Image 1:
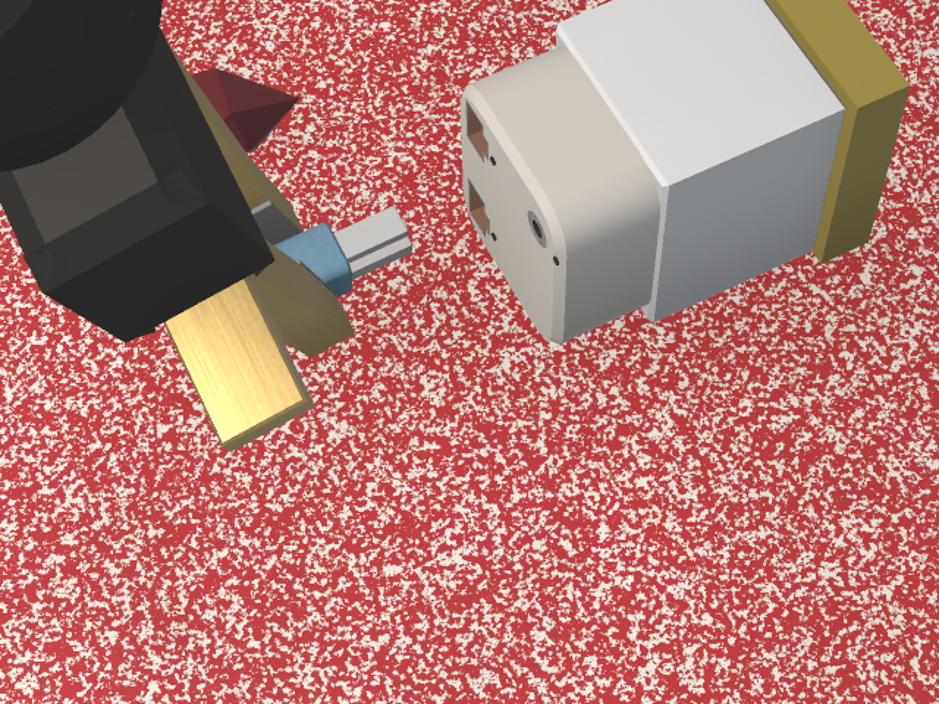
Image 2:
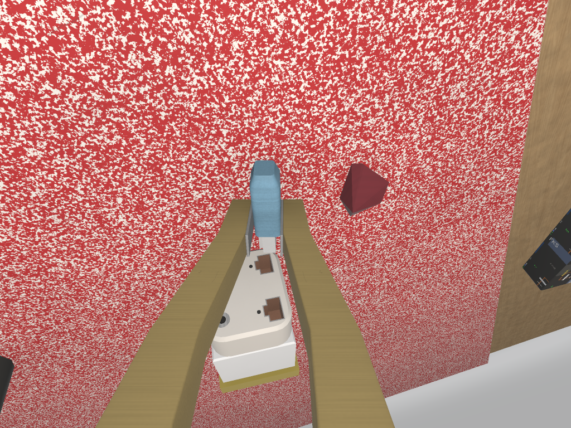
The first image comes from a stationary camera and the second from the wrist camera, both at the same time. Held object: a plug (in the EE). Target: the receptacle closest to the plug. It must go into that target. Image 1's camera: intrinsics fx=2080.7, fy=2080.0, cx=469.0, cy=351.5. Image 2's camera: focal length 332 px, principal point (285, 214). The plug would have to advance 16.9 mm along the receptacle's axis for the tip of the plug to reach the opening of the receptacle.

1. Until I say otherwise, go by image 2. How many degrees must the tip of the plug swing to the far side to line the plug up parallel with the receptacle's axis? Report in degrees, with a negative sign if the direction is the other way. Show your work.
If it were straight, the plug would be seen about 36° from end-on
It's seen about 39° from end-on
Its rear end leans 39 - 36 = 3° to the far side, so its tip points to the near side
Final answer: 3
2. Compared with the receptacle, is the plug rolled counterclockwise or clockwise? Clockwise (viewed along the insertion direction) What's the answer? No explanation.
clockwise
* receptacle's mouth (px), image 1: (477, 207)
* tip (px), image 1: (401, 227)
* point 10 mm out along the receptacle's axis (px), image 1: (436, 225)
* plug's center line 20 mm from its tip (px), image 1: (319, 265)
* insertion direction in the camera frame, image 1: [0.89, -0.40, 0.22]
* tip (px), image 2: (270, 244)
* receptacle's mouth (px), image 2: (265, 263)
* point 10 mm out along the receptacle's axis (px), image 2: (264, 254)
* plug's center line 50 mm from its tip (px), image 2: (264, 172)
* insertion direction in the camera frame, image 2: [0.00, 0.66, 0.75]
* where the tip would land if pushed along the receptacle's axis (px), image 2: (271, 261)
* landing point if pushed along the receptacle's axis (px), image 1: (469, 198)
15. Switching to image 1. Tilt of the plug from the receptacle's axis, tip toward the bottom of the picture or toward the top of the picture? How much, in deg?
up, 2°
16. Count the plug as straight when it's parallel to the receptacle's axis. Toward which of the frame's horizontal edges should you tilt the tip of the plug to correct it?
Toward the bottom edge
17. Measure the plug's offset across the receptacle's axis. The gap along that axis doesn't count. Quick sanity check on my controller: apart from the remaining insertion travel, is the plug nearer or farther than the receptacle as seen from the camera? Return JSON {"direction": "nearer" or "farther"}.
{"direction": "farther"}
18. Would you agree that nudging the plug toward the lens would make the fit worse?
No
